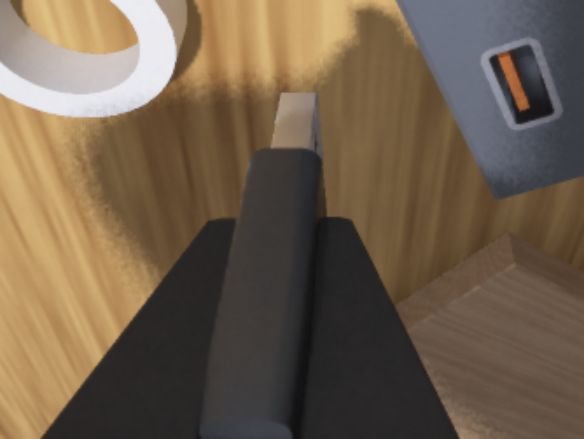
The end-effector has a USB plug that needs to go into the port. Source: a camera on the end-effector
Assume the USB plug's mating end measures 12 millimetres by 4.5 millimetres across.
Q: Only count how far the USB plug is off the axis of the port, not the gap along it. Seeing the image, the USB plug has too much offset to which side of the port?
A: The left
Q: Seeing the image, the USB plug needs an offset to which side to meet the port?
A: The right
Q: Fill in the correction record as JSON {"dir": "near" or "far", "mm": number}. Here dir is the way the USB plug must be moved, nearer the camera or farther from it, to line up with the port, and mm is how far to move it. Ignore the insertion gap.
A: {"dir": "near", "mm": 3.3}
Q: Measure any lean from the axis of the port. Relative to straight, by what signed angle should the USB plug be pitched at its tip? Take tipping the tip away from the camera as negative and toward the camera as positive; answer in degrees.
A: +2°
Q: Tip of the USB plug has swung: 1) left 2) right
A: 2
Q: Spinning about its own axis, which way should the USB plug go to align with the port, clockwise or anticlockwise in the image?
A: It should go anticlockwise.
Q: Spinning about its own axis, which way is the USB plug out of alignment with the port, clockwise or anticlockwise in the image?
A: It's out clockwise.
